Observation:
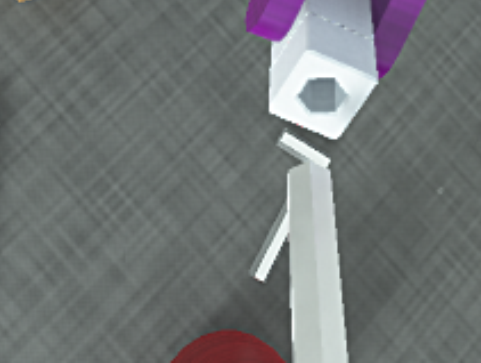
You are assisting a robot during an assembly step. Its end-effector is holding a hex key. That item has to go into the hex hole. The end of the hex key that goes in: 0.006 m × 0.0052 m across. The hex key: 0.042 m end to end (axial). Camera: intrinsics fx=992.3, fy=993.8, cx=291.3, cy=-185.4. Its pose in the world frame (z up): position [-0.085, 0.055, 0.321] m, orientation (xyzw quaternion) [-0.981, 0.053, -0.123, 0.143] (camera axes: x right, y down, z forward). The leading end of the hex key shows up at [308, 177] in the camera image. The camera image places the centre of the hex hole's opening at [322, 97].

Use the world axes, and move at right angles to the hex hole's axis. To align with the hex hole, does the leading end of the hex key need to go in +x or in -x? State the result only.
+x

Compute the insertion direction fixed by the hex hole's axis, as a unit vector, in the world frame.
[0.28, 0.64, -0.72]

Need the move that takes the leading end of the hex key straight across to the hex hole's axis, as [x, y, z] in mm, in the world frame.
[1.6, 2.4, 2.7]

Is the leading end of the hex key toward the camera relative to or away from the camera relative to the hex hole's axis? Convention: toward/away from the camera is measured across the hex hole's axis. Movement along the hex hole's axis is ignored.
Away

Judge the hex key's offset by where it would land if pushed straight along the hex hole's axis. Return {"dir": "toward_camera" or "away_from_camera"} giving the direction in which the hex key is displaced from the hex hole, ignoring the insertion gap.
{"dir": "away_from_camera"}

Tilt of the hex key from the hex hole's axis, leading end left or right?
Left

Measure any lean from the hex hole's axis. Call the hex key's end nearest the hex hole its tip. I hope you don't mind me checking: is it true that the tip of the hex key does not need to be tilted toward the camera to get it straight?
No

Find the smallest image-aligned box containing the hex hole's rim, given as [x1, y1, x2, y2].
[298, 79, 346, 114]

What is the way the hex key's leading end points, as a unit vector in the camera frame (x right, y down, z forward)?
[-0.03, -0.39, 0.92]

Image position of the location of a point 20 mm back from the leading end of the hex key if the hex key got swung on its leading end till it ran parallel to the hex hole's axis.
[308, 319]

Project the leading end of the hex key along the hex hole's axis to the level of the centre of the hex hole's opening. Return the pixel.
[308, 118]
